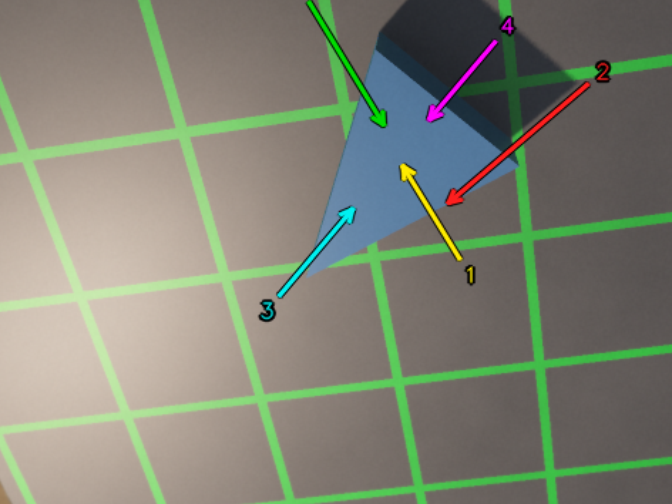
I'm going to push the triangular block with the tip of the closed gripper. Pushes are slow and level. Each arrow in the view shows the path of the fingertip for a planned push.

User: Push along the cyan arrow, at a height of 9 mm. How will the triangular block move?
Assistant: It slides along with almost no turn.
